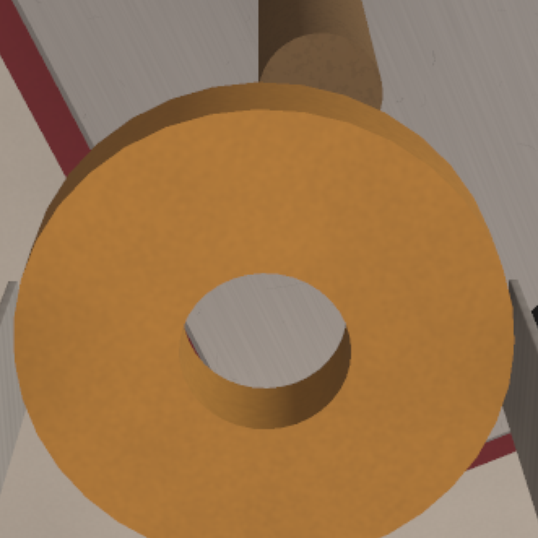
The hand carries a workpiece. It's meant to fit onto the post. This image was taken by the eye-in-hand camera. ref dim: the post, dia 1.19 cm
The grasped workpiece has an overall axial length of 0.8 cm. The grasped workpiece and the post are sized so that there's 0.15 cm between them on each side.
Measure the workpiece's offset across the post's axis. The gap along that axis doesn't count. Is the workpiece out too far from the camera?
Yes

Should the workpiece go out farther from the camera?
No
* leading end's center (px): (264, 314)
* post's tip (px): (320, 95)
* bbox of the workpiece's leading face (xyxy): [26, 81, 500, 518]
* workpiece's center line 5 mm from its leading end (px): (265, 337)
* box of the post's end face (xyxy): [258, 33, 382, 154]
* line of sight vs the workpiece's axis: 24 deg
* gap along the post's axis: 0.016 m
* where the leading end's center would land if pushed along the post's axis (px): (264, 249)
